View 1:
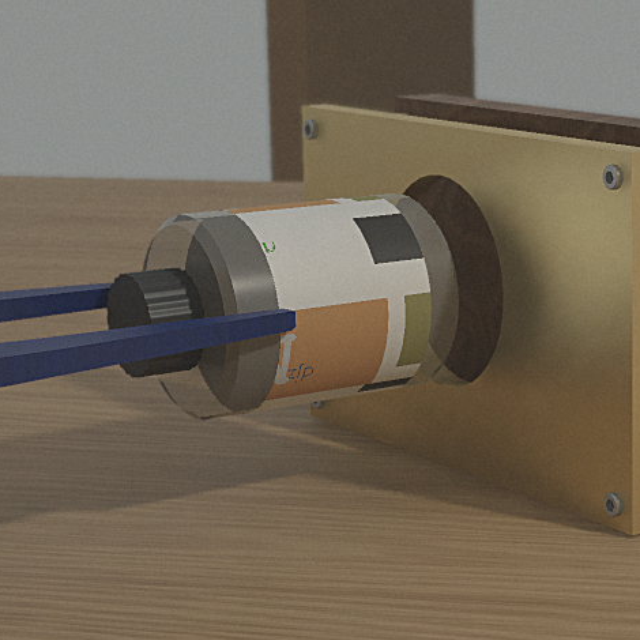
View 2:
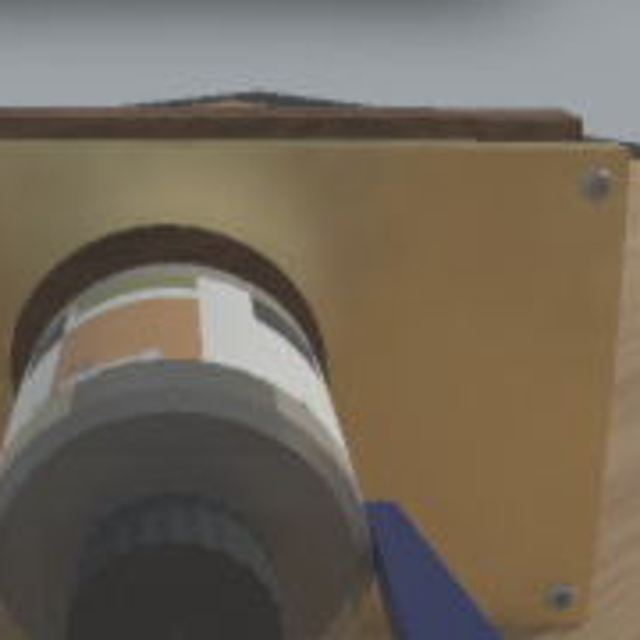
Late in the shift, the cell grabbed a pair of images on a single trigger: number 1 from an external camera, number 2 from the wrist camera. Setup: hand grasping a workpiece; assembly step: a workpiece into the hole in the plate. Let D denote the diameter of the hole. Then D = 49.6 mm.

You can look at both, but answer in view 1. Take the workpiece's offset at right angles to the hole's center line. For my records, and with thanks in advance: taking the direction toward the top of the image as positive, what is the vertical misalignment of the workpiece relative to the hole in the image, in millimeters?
-1 mm
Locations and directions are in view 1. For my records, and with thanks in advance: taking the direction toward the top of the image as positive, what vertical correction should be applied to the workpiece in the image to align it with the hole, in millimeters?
+1 mm
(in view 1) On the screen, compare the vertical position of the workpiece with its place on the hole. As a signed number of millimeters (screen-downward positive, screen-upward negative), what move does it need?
-1 mm
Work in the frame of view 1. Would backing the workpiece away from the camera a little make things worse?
No
